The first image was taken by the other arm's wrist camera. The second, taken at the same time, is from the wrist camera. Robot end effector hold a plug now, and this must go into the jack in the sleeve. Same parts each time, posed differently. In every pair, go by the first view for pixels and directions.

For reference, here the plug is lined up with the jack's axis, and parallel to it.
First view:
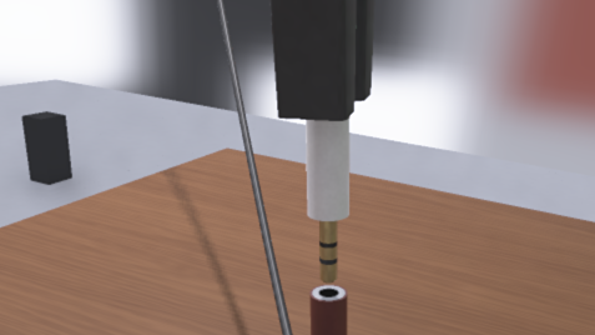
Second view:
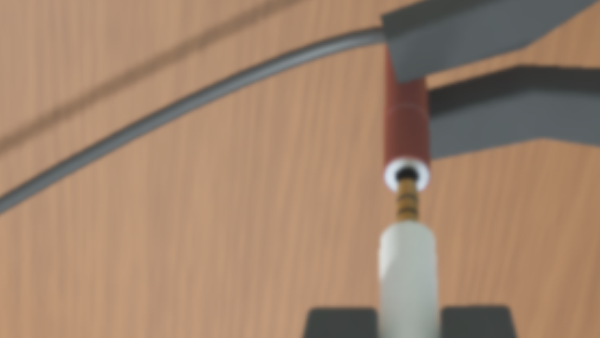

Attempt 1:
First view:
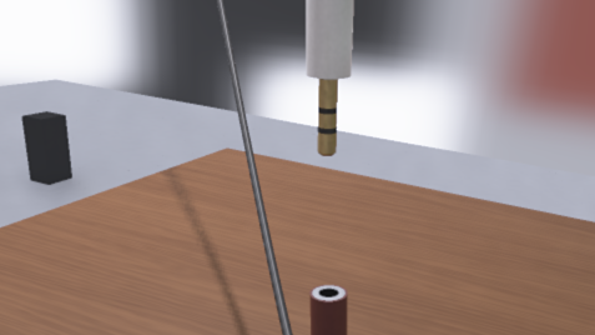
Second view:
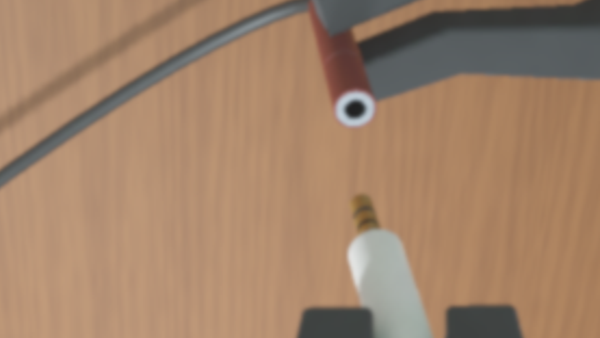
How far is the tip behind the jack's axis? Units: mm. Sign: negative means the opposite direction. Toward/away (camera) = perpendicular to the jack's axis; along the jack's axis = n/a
3
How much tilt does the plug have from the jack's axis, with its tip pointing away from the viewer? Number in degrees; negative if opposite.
1
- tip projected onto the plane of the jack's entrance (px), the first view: x=327, y=286
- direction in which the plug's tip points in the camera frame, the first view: [-0.02, 0.86, 0.50]

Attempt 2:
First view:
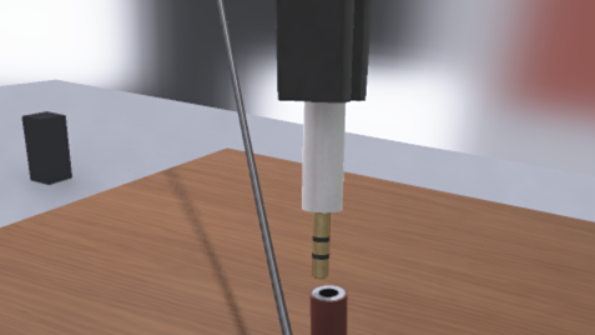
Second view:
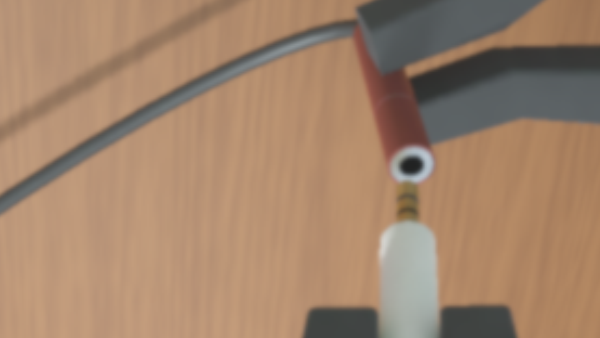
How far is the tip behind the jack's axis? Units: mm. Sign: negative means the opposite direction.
2
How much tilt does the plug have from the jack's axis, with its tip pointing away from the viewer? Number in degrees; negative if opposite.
-9
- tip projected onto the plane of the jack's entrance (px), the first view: x=320, y=289
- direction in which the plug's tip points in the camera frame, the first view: [-0.03, 0.94, 0.34]

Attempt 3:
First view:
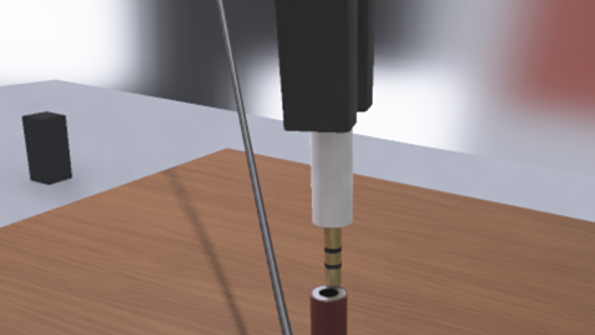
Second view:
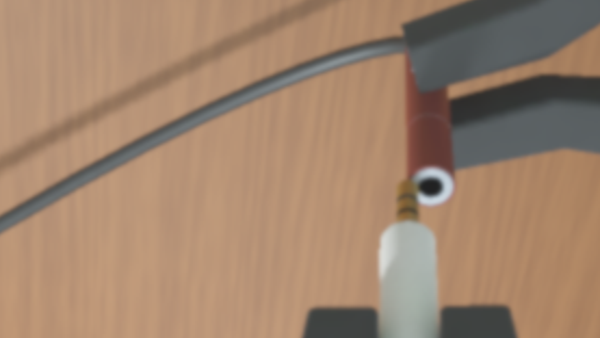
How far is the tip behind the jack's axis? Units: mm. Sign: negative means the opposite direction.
4
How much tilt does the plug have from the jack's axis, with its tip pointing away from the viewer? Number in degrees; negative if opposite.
0
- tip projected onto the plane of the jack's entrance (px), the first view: x=333, y=285
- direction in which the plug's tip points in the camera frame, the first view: [0.02, 0.88, 0.48]
